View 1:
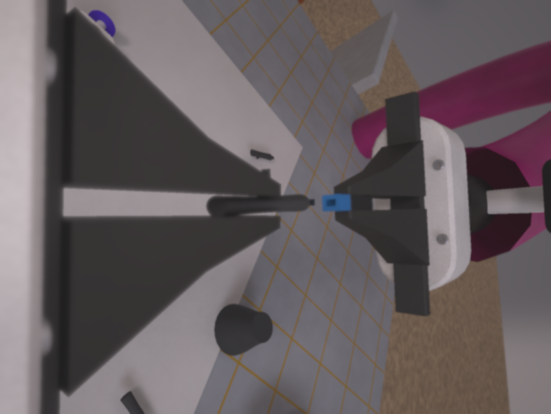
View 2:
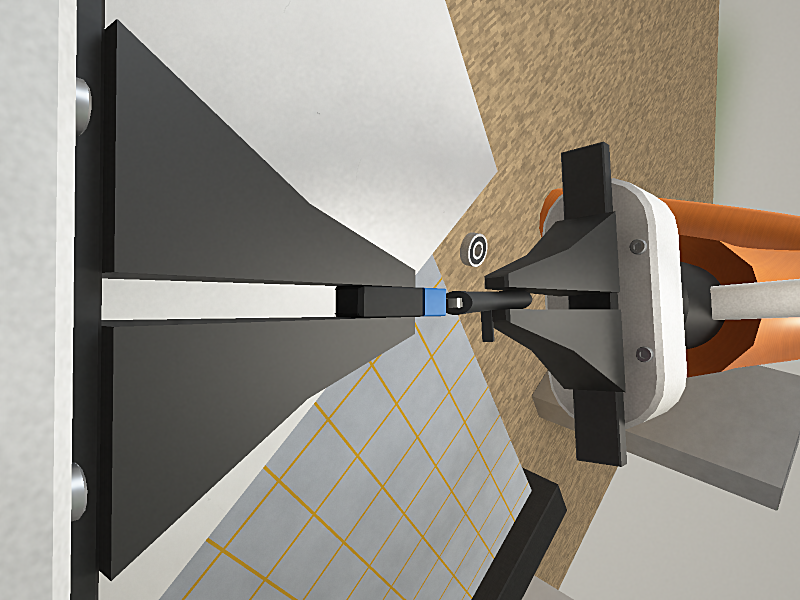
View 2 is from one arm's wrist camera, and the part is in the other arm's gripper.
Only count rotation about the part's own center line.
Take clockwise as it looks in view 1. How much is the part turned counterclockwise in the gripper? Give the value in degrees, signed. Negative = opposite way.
1
